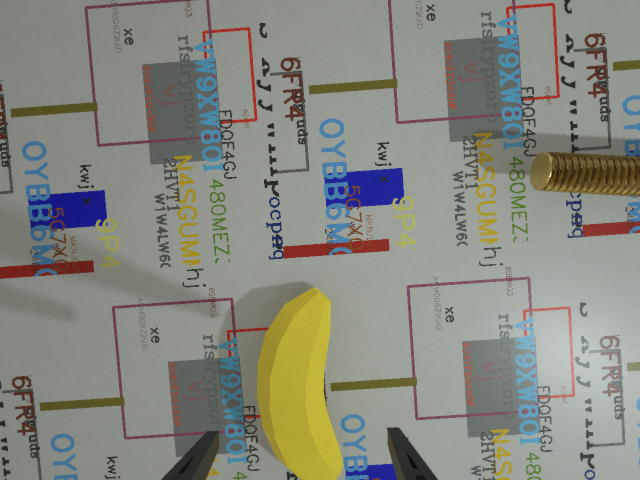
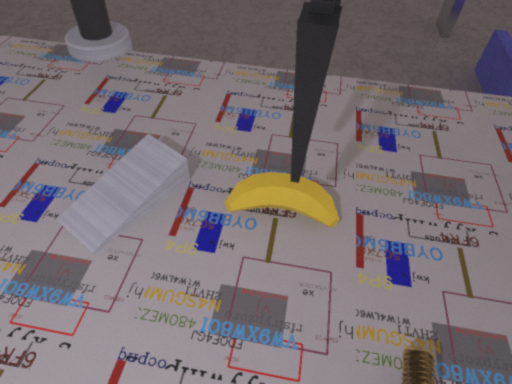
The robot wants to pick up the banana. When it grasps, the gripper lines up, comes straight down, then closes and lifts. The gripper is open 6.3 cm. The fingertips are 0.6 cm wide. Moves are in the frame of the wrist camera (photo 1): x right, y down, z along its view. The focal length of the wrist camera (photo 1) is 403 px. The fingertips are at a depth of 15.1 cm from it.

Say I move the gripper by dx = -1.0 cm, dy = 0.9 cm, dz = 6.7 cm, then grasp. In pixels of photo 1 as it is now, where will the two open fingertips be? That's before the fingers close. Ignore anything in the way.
[232, 394] and [348, 391]

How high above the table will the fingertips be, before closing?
1.3 cm

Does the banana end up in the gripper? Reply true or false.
true
